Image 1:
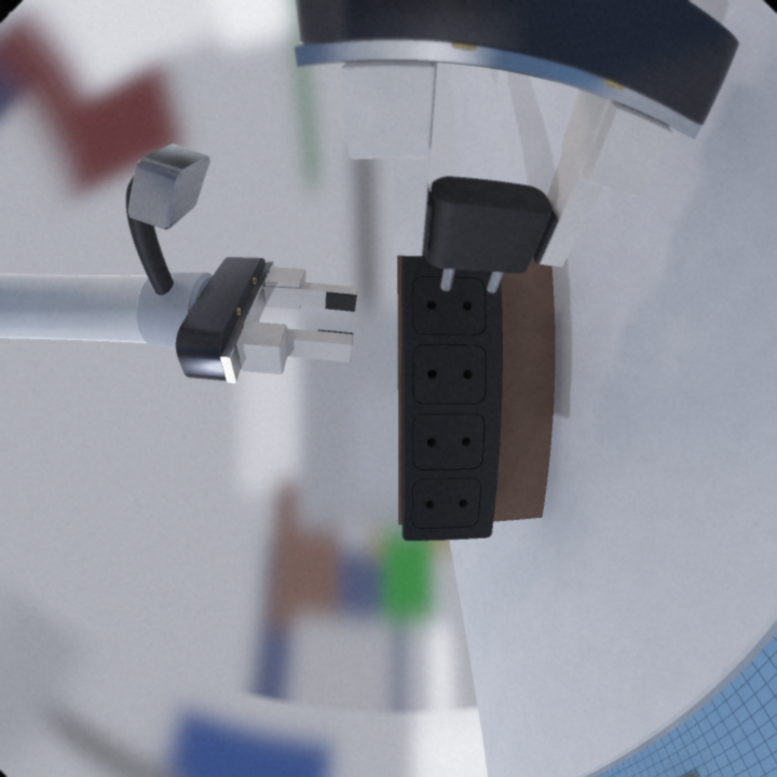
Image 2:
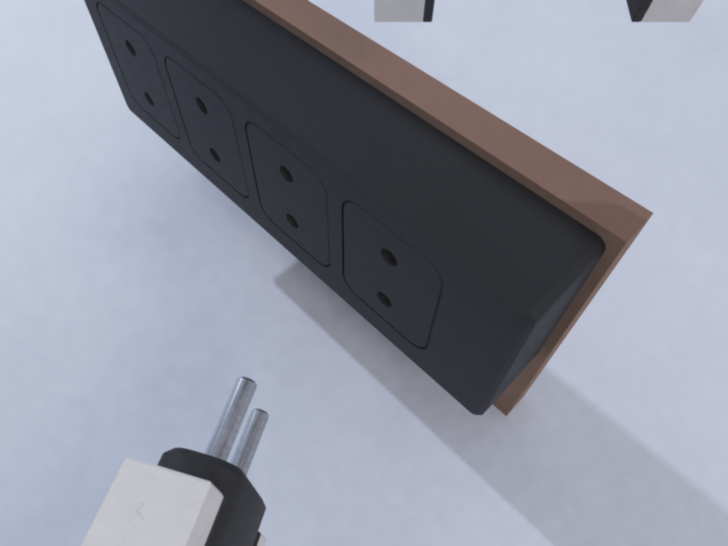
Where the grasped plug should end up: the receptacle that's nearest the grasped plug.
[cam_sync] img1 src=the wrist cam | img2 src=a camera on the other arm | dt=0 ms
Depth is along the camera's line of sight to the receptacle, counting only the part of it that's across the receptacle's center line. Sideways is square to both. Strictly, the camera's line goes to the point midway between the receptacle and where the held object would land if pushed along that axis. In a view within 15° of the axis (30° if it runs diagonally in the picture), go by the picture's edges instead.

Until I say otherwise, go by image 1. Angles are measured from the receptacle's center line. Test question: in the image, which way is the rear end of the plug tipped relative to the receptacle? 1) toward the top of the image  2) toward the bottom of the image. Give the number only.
1

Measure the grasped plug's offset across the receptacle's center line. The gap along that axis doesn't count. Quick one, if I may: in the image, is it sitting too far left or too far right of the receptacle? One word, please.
right
